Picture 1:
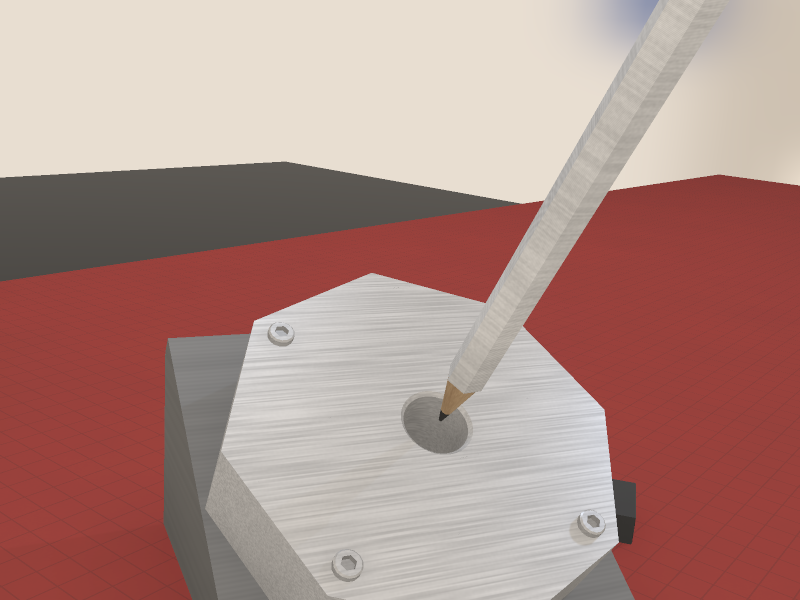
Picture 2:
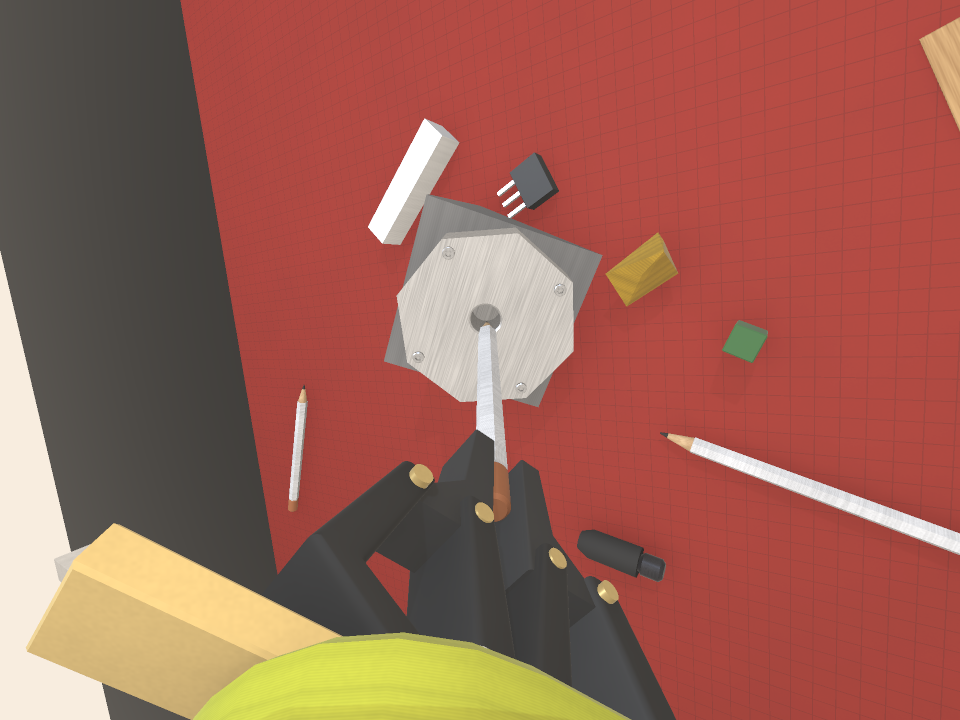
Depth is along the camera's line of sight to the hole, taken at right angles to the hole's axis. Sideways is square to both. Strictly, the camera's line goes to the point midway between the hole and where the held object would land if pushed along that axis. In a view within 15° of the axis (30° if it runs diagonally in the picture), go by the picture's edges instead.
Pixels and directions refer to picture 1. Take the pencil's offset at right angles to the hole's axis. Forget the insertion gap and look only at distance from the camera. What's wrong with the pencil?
Too close to the camera.
